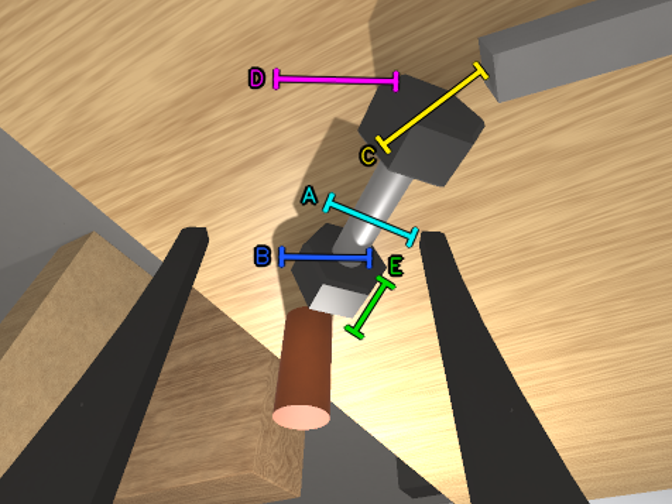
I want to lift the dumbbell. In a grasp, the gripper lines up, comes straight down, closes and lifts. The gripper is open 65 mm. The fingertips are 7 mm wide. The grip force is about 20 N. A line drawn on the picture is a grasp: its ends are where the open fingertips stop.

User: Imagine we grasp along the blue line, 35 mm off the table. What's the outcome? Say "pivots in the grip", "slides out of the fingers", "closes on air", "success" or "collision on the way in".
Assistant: slides out of the fingers
